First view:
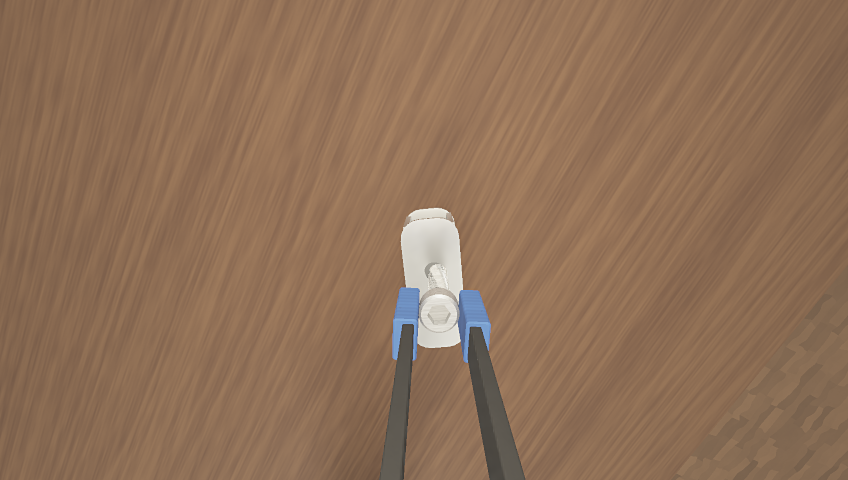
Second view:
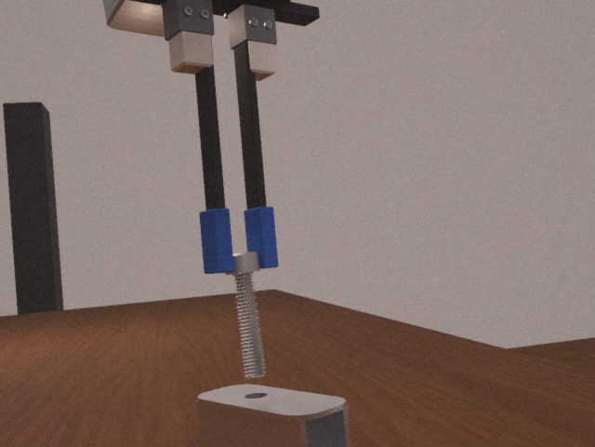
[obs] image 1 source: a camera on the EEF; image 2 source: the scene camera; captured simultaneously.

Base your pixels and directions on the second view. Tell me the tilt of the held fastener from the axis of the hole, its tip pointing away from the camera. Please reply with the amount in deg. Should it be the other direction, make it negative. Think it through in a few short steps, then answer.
If it were straight, the held fastener would be seen about 79° from end-on
It's seen about 81° from end-on
Its back end leans 81 - 79 = 2° farther from the camera, so its tip points closer to the camera
So: -2
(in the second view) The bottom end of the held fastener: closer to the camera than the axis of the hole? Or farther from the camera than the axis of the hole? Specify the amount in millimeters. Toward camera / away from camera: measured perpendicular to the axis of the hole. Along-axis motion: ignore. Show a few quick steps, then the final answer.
The second view: tip at [255, 376], hole at [255, 395]
The first view: tip at [438, 273], hole at [433, 271]
Let g be the gap along the axis, d the offset away from the second view's camera, and s the offset to the right in the second view
s ≈ 0.7 mm
In the second view it looks 8.4 mm out along the axis: 0.98 g + 0.21 d = 8.4
In the first view it looks 1.0 mm out along the axis: 0.33 g - 0.77 d + 0.55 s = 1.0
Solving: g = 8.0 mm, d = 2.6 mm
So: Farther, 2.6 mm
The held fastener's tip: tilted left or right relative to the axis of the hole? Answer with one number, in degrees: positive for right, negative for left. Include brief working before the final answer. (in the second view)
Tip at [255, 376]
50 mm back along its center line: [241, 264]
If it were straight, that would be at [246, 264]
The difference has a component of 4.7 px left
At about 2.23 px/mm, that's 4.7 / 2.23 = 2.1 mm
Its back end leans asin(2.1 / 50) = 2° that way, so its tip points right
So: 2
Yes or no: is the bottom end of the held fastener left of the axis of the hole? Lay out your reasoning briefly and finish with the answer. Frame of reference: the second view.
Tip at [255, 376], hole at [255, 395]
Gap along the axis ≈ 8.0 mm
Pushed straight in, it lands at [257, 394]
Its miss has a component of 1.6 px right
Scale that way ≈ 2.26 px/mm
Offset = 1.6 / 2.26 = 0.7 mm
So: No
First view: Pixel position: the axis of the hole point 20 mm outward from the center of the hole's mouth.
[434, 284]
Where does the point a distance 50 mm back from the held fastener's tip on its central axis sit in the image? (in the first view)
[438, 309]
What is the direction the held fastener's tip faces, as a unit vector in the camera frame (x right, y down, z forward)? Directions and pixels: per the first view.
[0.03, -0.20, 0.98]
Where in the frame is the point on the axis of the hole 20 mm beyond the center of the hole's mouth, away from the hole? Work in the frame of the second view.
[252, 350]
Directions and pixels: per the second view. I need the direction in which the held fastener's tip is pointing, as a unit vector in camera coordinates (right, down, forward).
[0.13, 0.99, -0.06]
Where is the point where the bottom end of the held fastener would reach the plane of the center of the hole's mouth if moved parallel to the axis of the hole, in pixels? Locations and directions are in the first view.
[437, 268]
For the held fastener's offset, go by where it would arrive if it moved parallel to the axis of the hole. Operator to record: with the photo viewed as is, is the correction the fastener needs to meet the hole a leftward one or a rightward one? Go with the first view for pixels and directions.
Leftward
